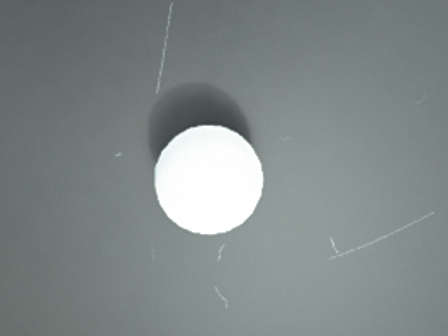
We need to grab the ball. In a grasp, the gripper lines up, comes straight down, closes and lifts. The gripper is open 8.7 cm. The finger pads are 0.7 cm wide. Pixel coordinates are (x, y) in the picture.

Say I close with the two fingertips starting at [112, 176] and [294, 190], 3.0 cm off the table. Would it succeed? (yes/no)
yes
